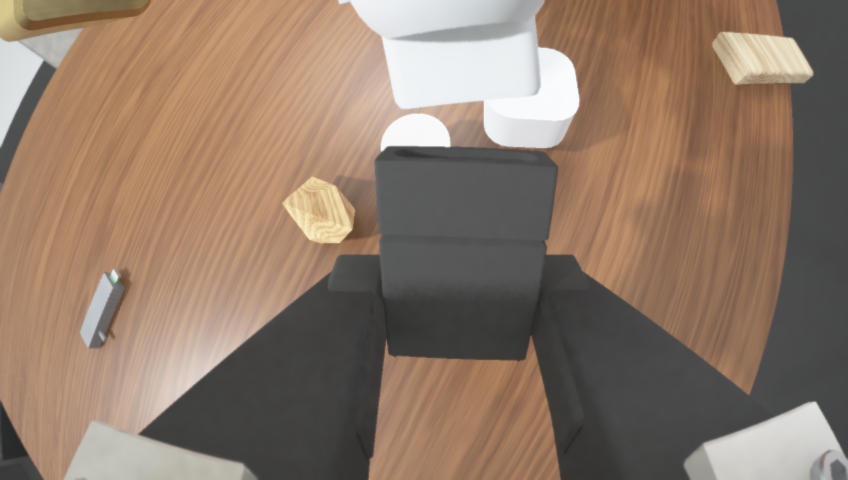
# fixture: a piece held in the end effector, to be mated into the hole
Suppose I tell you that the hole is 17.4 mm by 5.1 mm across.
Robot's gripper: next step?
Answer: Swing the piece's rear end 9° right and 7° farther from the camera, pivoting on its tip. Turn it 7° counterclockwise, as seen from its rear end. Move the piece 1.7 mm farther from the camera. Then guide it straight in.
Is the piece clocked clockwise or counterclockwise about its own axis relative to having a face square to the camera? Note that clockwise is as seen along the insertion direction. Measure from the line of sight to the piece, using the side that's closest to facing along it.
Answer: Clockwise
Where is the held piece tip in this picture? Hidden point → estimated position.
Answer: (467, 98)
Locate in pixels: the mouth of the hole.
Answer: (466, 154)
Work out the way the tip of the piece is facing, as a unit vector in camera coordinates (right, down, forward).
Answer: [0.16, 0.82, 0.54]
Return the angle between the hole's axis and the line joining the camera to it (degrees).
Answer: 77°
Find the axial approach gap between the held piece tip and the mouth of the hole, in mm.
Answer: 6.8 mm
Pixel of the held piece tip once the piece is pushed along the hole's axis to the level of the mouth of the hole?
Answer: (465, 157)
